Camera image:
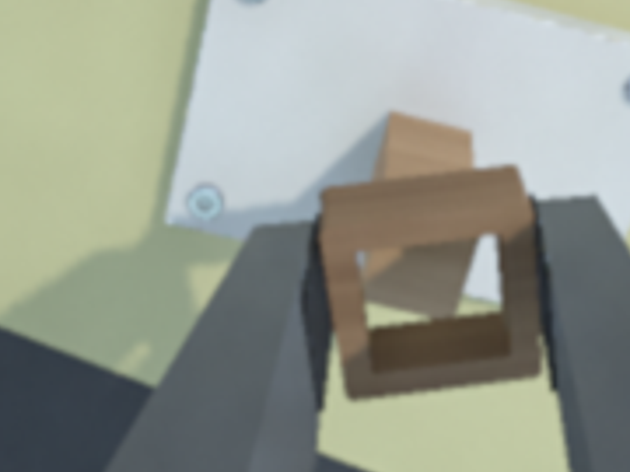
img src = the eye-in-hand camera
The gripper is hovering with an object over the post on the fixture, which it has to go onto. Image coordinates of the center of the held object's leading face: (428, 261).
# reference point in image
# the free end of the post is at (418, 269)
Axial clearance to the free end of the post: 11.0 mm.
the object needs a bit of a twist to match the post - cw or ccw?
cw
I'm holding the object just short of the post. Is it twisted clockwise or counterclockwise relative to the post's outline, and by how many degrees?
Counterclockwise, 21 degrees.
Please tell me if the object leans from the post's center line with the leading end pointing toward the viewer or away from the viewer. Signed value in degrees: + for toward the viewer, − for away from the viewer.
4
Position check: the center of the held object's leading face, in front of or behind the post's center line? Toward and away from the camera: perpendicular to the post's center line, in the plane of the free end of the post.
In front
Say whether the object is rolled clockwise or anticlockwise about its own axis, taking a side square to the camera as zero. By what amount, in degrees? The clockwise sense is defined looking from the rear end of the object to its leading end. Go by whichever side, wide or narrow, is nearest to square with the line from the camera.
3° clockwise
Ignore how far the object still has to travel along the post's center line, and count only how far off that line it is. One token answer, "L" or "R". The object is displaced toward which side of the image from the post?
R
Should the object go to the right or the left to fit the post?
It should go to the left.
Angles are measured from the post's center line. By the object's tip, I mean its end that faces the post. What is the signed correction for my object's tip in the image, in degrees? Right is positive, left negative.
5°
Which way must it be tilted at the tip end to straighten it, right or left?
right
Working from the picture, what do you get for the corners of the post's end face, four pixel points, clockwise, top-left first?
(382, 213), (480, 237), (453, 323), (358, 300)
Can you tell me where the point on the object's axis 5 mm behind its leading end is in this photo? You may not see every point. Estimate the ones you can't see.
(432, 283)
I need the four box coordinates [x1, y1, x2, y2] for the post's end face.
[358, 213, 480, 323]
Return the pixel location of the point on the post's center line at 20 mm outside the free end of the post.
(418, 349)
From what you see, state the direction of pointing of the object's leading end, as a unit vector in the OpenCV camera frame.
[-0.09, -0.50, 0.86]
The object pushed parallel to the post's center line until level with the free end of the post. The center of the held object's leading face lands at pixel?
(428, 221)
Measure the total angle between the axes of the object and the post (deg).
6
